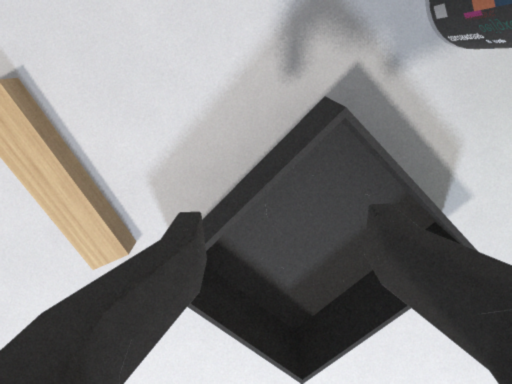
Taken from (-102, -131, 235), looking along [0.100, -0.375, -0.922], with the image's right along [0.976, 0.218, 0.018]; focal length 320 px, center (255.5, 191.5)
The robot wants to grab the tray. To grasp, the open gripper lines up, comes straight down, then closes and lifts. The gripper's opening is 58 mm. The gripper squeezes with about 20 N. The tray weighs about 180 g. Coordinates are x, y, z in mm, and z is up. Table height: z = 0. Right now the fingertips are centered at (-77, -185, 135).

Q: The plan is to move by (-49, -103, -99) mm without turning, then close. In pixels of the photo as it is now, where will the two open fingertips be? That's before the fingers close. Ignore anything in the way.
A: (134, 273) and (212, 270)

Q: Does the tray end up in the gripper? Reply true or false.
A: true

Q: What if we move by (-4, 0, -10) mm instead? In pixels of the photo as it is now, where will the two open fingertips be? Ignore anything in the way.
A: (197, 221) and (347, 215)

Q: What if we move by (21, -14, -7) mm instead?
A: (253, 267) and (396, 261)

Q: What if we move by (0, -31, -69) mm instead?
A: (211, 221) and (309, 217)
